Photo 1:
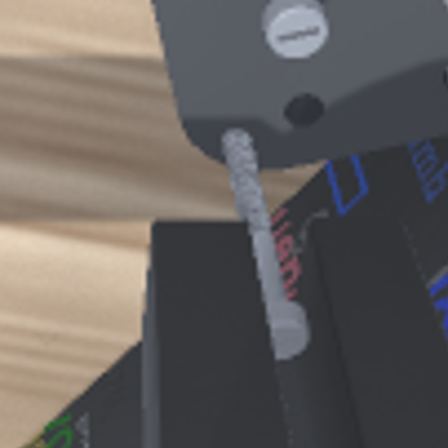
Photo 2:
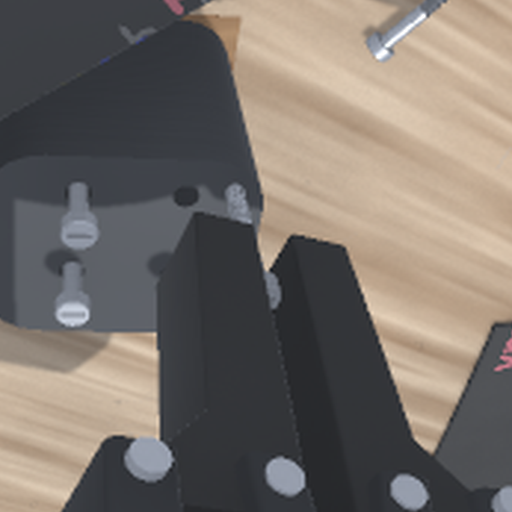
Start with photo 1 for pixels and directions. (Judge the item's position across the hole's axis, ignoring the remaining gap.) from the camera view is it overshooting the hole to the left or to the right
to the left

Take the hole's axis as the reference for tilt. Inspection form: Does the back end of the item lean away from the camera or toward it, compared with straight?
The back end leans 6° away from the camera.

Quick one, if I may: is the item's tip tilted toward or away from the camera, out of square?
Toward

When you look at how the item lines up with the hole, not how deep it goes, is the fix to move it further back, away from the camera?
No

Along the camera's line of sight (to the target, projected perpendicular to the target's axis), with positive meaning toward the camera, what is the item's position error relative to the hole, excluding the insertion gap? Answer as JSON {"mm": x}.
{"mm": -1}

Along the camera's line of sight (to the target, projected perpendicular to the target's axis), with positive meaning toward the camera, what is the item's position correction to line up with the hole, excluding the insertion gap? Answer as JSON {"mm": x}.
{"mm": 1}
